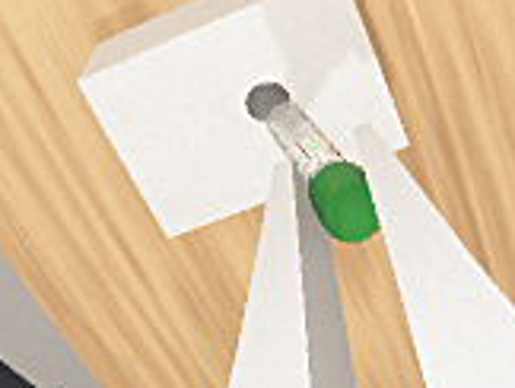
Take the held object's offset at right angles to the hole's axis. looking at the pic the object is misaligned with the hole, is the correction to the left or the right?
to the left
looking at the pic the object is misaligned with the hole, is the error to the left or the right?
to the right
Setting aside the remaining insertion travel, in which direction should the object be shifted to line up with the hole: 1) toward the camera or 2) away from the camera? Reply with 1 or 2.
1
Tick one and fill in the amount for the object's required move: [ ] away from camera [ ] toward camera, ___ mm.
Toward camera, 4 mm
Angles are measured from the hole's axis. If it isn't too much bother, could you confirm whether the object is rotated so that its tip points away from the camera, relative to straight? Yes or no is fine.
Yes
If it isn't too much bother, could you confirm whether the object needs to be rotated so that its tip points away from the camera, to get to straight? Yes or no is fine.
No
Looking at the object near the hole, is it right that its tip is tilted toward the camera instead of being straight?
No
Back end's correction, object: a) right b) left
b
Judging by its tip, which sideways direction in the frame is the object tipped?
Left
